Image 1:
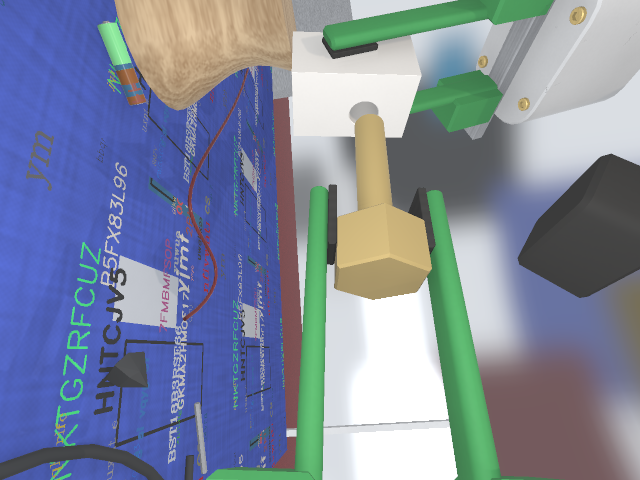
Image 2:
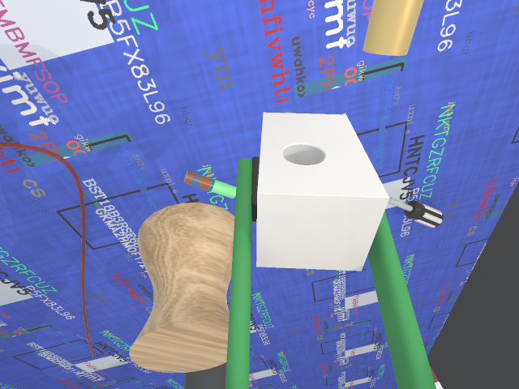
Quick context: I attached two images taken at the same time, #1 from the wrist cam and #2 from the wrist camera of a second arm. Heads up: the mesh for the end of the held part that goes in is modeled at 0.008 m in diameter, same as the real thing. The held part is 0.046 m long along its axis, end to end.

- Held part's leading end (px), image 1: (369, 126)
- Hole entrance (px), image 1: (363, 114)
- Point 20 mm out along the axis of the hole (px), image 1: (369, 158)
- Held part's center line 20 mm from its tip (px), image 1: (373, 181)
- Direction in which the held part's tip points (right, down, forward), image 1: [0.03, -0.84, 0.53]
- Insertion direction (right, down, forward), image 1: [-0.02, -0.86, 0.51]
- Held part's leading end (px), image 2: (384, 52)
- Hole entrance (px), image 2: (303, 153)
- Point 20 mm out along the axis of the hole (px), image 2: (315, 58)
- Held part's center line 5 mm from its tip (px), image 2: (392, 20)
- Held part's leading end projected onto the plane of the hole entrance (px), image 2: (358, 150)
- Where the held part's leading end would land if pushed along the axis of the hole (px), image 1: (362, 78)

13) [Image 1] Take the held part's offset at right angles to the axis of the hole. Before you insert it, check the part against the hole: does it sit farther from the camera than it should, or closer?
Closer

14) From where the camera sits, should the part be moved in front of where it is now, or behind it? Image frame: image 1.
behind

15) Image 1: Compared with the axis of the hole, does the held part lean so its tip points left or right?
Right

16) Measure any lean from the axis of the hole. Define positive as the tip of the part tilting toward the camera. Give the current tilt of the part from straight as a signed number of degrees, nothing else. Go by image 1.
-2
